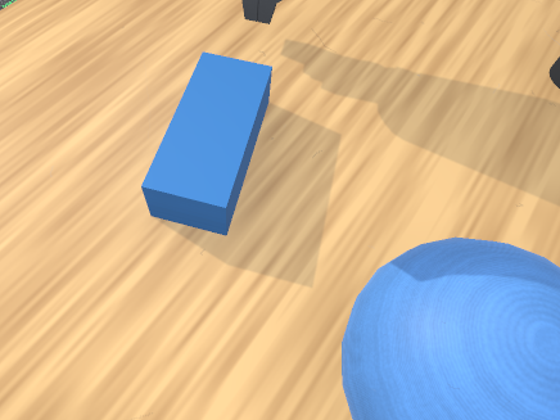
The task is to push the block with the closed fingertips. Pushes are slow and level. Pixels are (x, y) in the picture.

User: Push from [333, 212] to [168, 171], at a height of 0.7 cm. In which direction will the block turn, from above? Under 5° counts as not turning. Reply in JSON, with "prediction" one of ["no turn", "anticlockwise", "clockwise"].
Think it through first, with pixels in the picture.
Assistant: In the picture, it goes mostly left.
The center of mass is at [213, 138]. Projected to the push's height, it's at [214, 145].
The push's line passes below the center of mass.
Pushing left, below the center of mass, turns it clockwise.
Answer: {"prediction": "clockwise"}
